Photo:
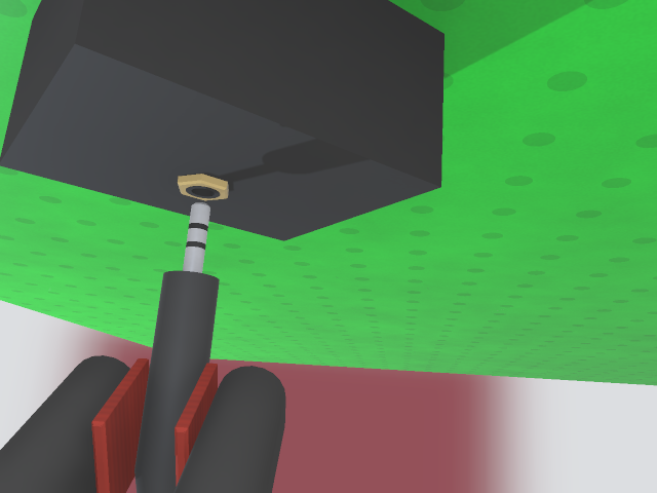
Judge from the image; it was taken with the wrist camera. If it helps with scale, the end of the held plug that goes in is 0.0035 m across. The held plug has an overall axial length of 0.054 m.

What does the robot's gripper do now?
It's lined up and straight, so push it straight in.
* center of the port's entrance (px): [203, 192]
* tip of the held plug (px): [201, 204]
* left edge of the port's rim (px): [191, 190]
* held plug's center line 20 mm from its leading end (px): [187, 310]
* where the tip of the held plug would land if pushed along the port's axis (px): [203, 192]
